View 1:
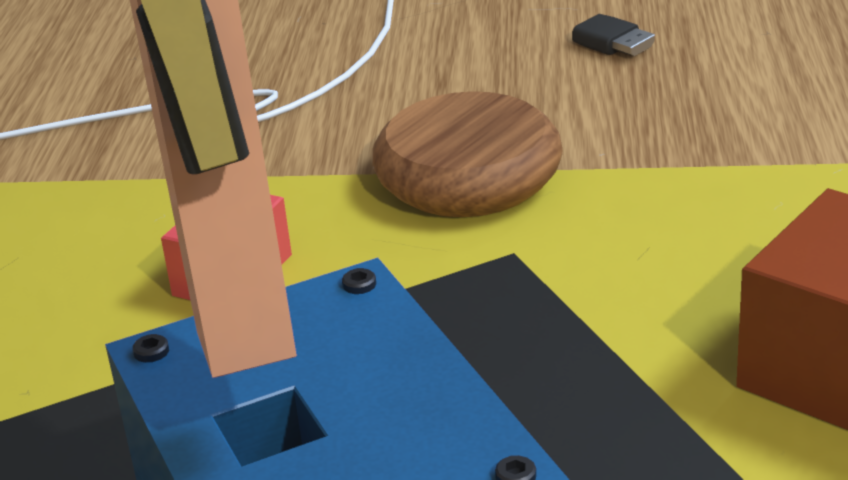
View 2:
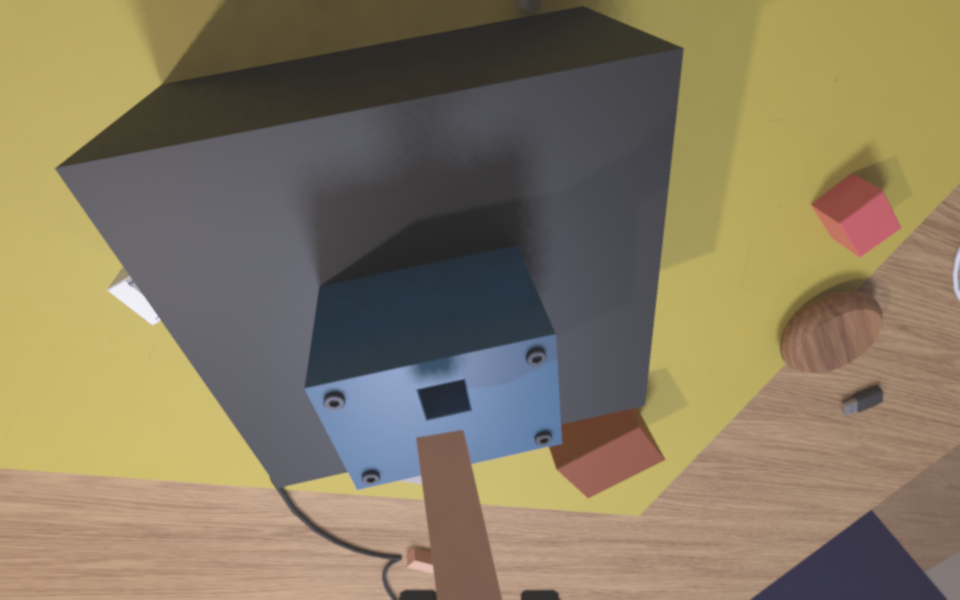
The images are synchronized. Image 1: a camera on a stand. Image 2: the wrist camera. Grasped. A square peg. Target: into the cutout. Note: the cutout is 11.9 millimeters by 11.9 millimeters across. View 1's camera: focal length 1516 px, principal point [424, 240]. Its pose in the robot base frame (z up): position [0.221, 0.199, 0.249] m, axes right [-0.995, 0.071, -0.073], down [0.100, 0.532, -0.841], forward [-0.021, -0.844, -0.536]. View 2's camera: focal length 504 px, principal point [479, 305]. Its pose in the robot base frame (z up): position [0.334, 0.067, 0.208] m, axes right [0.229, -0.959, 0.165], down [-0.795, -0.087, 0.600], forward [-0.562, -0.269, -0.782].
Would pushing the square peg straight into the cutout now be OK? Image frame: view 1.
No. Tilt the square peg's tail end 2° toward the viewer, pivoting on its leading end. Turn it 8° anticlockwise, as seen from its tail end. Shift the square peg 1.1 mm to the right and 2.8 mm away from the viewer. Then guide it straight in.
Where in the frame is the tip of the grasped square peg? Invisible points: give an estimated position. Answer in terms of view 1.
[246, 346]
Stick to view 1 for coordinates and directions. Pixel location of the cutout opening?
[268, 425]
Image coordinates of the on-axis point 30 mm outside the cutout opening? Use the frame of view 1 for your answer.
[237, 237]
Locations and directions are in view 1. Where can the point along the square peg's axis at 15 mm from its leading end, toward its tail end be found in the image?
[227, 245]
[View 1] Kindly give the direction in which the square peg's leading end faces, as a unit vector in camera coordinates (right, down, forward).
[0.09, 0.86, 0.51]
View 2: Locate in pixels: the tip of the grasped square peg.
[440, 447]
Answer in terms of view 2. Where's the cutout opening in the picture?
[445, 400]
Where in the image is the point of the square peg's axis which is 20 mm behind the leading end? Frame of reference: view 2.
[455, 528]
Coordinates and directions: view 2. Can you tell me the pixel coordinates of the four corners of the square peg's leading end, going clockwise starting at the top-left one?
[415, 436], [463, 428], [464, 457], [419, 465]
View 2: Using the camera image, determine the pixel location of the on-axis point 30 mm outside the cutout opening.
[461, 507]
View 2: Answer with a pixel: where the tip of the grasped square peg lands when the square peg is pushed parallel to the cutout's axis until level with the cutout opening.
[434, 397]
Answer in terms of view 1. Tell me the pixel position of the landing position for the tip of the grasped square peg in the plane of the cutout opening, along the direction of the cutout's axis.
[262, 439]
